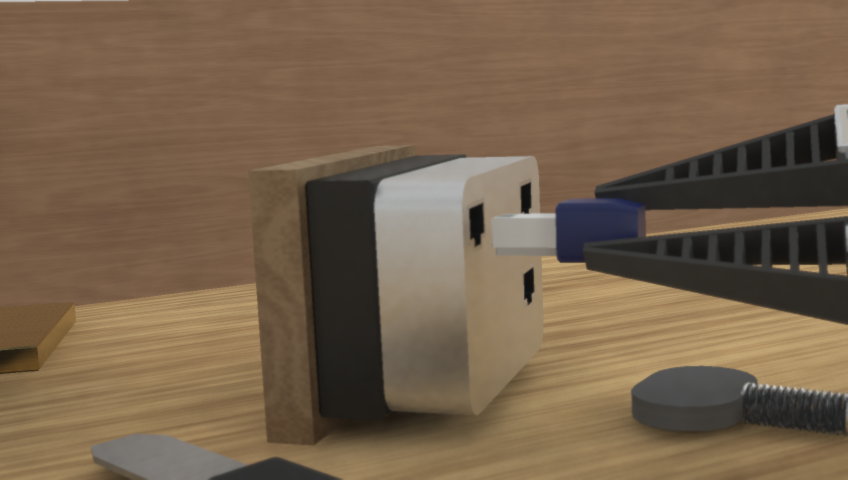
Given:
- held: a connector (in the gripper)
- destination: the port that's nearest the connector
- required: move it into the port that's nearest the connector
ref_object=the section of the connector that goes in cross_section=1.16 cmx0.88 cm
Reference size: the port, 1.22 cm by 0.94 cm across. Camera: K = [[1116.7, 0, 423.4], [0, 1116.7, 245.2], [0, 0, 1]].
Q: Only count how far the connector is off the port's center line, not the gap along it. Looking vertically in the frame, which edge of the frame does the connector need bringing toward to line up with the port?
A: The top edge
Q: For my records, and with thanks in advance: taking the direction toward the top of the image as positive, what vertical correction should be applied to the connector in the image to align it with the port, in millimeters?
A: +2 mm
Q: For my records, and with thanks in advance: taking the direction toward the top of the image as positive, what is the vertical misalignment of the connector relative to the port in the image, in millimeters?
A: -2 mm
